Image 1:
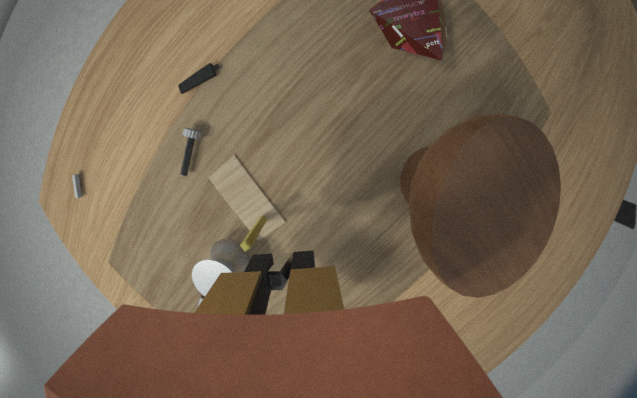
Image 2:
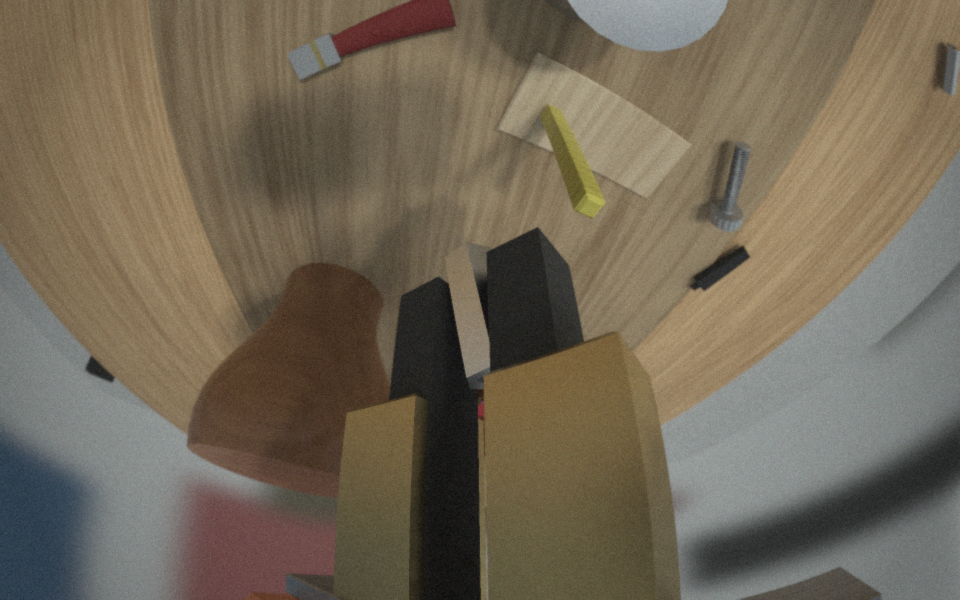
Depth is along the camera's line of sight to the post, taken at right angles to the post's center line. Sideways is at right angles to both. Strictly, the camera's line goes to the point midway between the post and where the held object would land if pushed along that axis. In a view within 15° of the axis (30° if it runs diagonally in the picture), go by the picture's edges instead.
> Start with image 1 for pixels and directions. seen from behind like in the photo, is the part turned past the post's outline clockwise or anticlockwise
clockwise

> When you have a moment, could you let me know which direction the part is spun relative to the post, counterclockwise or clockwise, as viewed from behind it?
Clockwise

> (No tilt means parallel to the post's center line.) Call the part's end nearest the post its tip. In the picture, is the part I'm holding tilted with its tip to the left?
No

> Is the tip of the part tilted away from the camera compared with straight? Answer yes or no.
yes

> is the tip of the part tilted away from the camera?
yes

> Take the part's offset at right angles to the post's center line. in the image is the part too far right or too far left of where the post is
too far right

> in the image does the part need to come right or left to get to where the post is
left
